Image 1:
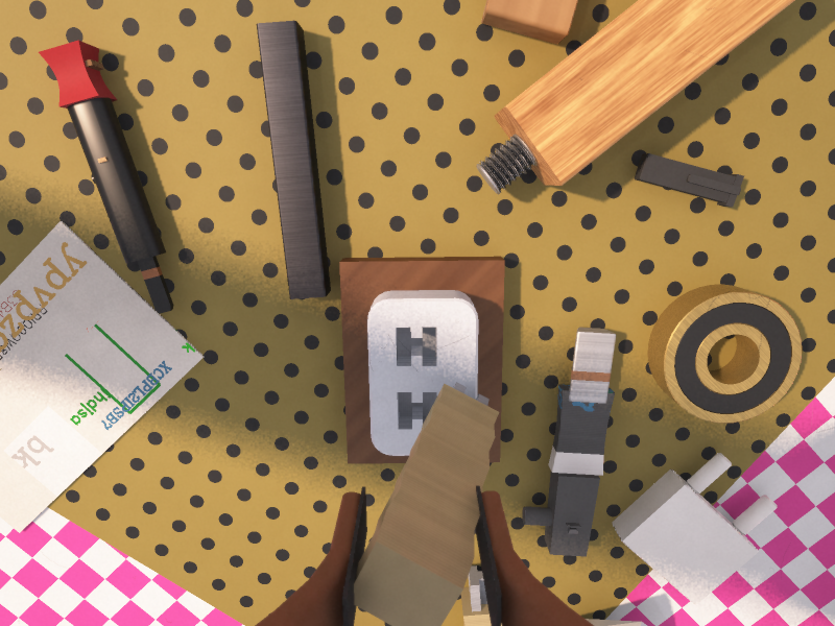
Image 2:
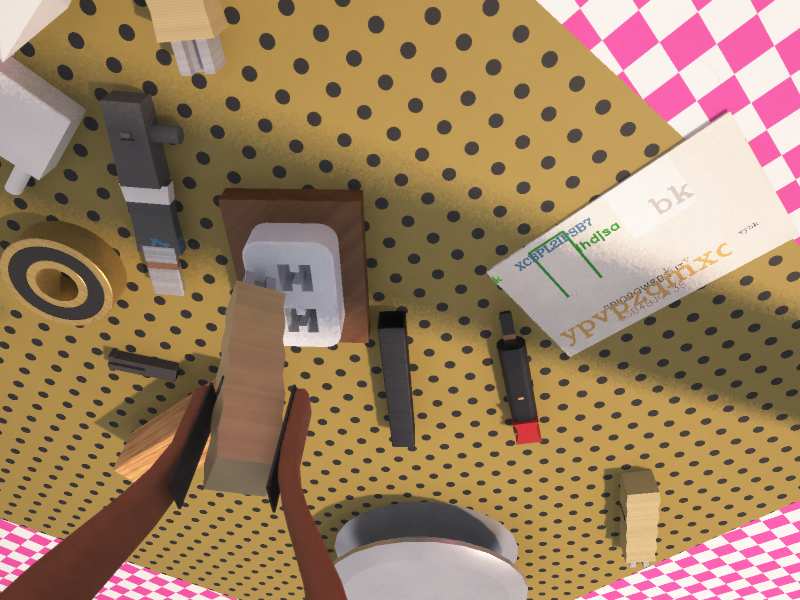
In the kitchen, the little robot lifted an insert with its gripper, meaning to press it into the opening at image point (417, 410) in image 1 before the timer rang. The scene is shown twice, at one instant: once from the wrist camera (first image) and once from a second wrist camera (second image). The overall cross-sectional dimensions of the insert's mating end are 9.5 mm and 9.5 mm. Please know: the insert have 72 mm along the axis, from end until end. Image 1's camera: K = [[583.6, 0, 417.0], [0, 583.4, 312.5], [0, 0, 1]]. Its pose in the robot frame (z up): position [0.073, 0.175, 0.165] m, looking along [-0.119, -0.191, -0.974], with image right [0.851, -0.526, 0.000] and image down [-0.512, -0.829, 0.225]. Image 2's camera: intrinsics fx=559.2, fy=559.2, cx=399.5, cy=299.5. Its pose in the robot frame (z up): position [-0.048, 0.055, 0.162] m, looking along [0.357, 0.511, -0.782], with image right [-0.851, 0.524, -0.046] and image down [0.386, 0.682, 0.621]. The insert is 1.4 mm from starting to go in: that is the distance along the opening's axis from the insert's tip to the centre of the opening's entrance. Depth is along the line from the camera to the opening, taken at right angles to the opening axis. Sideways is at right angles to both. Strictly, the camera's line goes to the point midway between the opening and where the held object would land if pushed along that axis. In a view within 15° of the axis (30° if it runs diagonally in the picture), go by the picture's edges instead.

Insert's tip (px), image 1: (464, 404)
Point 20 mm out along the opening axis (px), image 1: (417, 444)
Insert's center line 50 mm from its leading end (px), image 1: (430, 509)
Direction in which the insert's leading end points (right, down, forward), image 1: [0.20, -0.23, 0.95]
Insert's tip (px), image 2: (256, 285)
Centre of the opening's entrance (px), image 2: (295, 278)
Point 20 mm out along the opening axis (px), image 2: (282, 318)
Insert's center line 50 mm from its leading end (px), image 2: (248, 402)
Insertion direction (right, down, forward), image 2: [0.05, -0.62, 0.78]
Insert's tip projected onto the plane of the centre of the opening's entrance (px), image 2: (257, 283)
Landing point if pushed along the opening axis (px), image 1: (464, 402)
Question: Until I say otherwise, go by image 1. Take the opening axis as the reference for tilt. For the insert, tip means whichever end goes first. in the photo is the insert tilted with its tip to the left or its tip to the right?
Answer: right
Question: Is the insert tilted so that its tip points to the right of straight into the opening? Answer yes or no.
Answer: yes
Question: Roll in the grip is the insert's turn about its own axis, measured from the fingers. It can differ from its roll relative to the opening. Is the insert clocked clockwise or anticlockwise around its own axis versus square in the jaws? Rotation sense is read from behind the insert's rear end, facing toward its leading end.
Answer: Clockwise
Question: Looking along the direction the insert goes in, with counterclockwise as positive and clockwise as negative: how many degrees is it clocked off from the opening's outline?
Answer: -26°
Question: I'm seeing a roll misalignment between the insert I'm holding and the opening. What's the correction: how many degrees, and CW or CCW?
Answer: 26° CCW
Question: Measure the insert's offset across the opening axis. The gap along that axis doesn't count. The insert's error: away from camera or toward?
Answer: Toward the camera.
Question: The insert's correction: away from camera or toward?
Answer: Away from the camera.
